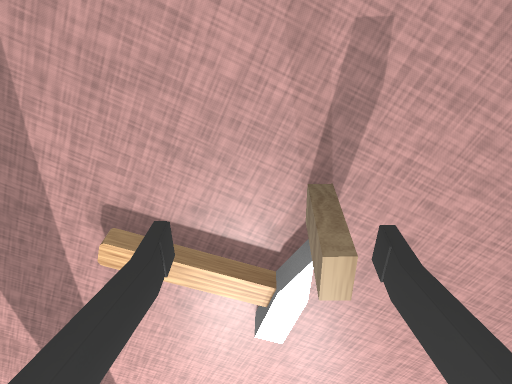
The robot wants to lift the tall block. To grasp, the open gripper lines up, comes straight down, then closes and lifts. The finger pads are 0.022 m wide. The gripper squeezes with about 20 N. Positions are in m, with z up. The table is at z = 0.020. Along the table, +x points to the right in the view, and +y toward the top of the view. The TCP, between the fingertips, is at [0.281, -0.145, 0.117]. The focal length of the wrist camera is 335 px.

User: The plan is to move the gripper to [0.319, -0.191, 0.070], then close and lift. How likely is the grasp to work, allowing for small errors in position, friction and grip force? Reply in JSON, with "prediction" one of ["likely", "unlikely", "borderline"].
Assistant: {"prediction": "likely"}

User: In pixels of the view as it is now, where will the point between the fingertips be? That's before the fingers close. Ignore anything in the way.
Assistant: [325, 250]

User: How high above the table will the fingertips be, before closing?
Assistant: 0.050 m

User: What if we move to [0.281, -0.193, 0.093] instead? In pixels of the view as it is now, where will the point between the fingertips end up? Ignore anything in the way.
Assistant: [270, 276]

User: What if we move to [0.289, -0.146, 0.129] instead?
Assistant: [289, 259]
